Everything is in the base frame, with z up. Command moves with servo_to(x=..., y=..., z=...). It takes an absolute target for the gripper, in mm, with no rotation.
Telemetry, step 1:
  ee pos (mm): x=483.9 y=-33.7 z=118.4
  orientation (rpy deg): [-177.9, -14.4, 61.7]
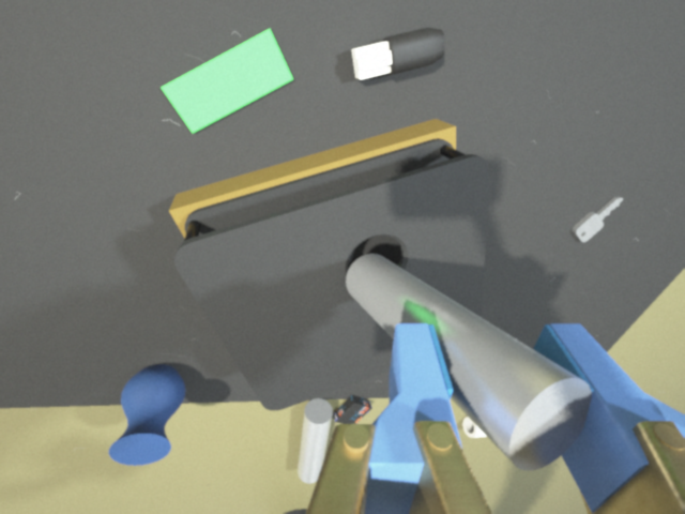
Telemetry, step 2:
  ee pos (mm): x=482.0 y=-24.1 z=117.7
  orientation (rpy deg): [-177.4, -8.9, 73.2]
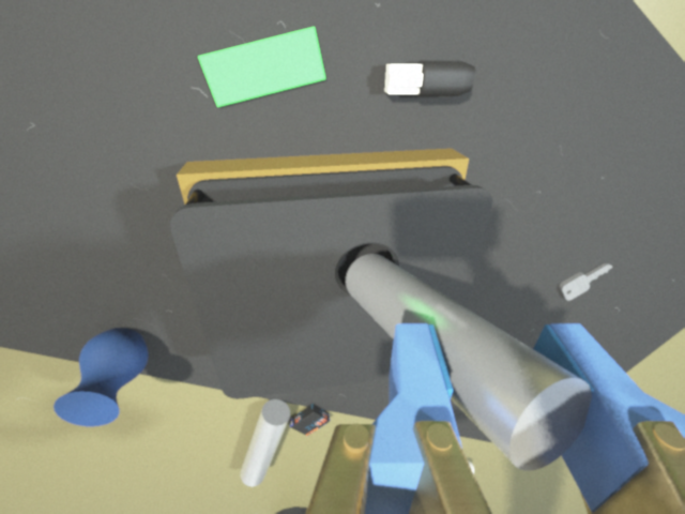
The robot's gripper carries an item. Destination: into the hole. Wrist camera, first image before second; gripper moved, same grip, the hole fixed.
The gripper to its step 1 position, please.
servo_to(x=483.9, y=-33.7, z=118.4)
